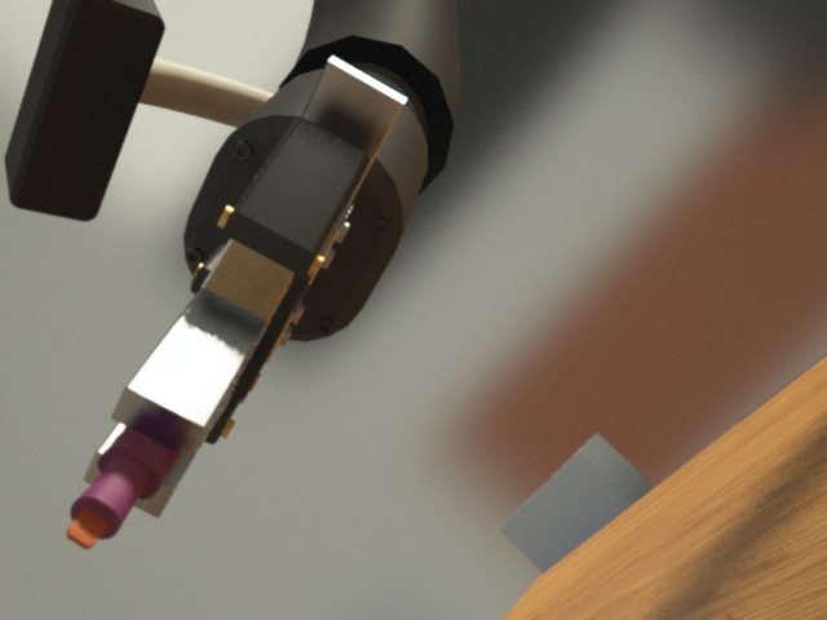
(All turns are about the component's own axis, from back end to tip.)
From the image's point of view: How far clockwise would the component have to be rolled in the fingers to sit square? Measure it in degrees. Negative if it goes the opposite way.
-8
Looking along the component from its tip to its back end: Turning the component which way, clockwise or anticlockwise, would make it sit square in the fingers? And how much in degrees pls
8° anticlockwise
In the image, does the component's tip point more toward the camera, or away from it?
toward
